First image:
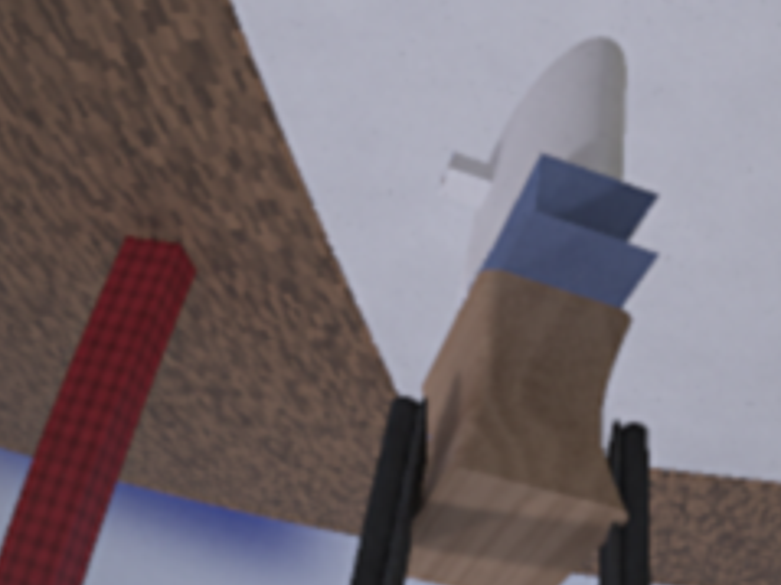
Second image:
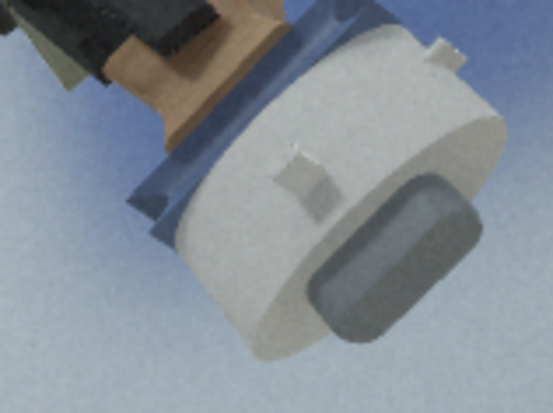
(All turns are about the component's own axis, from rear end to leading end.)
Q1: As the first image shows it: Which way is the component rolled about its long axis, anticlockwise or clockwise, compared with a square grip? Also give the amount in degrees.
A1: clockwise, 16.3°

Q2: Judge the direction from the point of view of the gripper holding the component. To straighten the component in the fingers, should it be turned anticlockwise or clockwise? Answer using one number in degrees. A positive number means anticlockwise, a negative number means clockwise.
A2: 16.3

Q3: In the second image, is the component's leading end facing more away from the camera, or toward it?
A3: toward

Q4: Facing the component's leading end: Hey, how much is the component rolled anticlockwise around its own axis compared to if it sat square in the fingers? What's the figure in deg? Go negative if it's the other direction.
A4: 16.3

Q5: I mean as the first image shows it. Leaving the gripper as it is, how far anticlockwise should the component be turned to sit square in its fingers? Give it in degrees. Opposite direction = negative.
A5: 16.3
